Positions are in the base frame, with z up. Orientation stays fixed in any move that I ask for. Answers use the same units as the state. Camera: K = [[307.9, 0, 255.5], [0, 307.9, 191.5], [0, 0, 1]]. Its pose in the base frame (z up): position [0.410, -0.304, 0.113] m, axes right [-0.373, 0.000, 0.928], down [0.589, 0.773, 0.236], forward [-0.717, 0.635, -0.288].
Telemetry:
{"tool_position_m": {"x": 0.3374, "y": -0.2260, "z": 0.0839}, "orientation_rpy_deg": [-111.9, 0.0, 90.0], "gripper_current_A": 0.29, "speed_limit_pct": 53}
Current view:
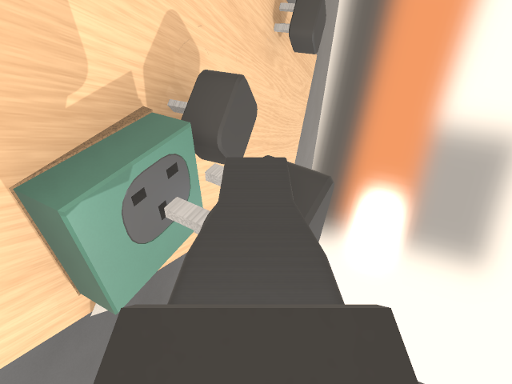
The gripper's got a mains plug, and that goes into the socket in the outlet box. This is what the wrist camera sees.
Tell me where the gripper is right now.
{"x": 0.3374, "y": -0.2260, "z": 0.0839}
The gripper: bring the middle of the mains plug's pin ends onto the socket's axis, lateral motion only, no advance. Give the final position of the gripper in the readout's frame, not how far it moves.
{"x": 0.3240, "y": -0.2071, "z": 0.0853}
